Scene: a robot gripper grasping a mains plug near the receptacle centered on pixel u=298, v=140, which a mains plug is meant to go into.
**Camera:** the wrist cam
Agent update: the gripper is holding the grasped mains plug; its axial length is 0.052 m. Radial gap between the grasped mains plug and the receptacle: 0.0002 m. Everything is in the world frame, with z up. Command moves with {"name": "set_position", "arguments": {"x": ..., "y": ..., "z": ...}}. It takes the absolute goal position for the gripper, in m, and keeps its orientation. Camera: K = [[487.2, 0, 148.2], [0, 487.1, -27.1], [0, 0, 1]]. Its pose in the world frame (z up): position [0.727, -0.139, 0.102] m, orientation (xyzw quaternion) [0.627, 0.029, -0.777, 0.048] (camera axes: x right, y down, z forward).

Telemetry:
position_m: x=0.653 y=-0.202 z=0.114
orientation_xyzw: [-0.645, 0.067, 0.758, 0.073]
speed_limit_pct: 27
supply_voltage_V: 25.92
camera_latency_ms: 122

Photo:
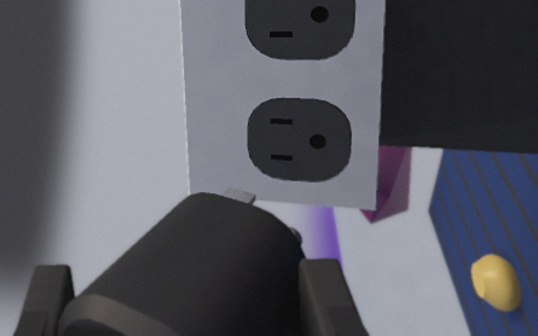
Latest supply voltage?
25.92 V
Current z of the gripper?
0.114
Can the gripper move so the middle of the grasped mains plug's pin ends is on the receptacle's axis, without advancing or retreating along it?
{"name": "set_position", "arguments": {"x": 0.652, "y": -0.211, "z": 0.103}}
